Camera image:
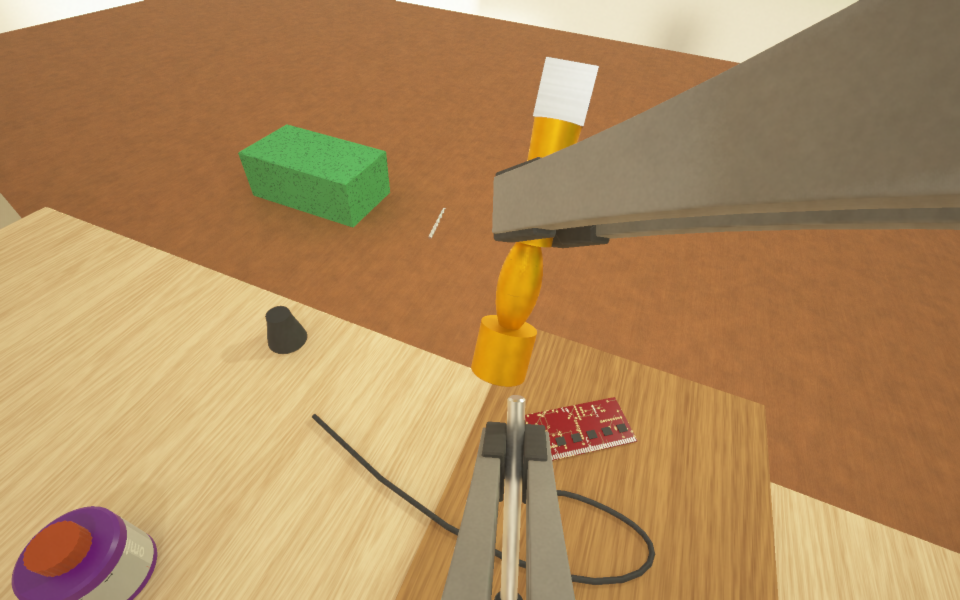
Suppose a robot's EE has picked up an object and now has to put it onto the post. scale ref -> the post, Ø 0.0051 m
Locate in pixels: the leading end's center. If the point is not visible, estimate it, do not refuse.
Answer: (497, 373)

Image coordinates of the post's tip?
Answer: (516, 397)

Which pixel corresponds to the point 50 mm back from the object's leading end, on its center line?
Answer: (543, 185)

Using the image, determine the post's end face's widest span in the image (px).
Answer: 14 px

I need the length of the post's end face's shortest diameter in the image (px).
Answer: 5 px

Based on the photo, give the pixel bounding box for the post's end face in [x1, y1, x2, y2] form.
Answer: [509, 395, 523, 399]

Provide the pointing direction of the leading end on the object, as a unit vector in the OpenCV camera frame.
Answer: [-0.20, 0.94, 0.29]

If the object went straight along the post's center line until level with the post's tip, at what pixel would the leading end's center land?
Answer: (496, 405)

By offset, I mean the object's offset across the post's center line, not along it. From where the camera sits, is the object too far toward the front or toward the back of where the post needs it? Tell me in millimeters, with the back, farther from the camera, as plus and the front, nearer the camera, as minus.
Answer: -7.3 mm

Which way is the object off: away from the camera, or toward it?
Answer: toward

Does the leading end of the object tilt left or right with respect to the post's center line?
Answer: Left

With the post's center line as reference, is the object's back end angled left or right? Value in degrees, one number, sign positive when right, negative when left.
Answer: 11

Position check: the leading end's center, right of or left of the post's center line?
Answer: Left

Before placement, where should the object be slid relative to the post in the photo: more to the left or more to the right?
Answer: It should be slid more to the right.

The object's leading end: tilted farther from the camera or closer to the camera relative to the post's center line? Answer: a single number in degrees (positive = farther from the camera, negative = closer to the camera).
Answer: 9

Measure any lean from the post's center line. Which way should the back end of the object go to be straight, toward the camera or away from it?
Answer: Away from the camera, by 9°.

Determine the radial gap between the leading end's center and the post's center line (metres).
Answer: 0.0091 m
